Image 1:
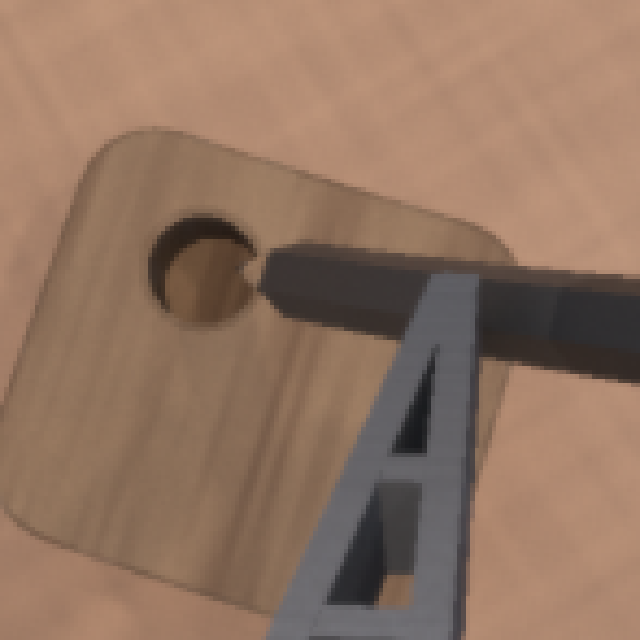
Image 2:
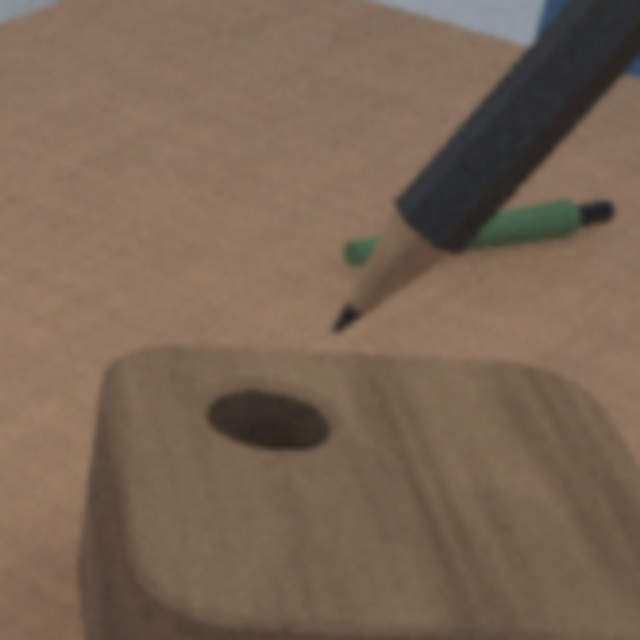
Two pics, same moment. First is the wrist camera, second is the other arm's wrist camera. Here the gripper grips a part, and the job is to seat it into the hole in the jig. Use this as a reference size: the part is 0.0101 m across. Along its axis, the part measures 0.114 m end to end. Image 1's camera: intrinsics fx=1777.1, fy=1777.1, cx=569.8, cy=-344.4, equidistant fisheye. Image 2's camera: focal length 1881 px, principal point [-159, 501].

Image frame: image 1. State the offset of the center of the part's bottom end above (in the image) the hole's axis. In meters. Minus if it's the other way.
-0.0012
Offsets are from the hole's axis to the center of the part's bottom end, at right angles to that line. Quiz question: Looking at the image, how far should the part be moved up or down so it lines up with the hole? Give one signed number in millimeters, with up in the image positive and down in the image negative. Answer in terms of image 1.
+1.2 mm
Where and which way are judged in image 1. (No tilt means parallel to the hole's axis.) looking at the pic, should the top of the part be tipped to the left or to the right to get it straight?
left
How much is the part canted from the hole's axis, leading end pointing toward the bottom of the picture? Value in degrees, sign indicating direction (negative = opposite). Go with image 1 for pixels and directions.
-9
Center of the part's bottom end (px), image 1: [240, 269]
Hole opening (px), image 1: [202, 268]
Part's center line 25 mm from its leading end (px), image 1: [321, 283]
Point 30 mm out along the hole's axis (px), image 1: [183, 240]
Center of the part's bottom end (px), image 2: [335, 331]
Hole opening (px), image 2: [269, 413]
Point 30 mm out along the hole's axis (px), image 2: [311, 199]
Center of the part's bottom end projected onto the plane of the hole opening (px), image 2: [317, 414]
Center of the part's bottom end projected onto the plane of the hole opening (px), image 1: [245, 279]
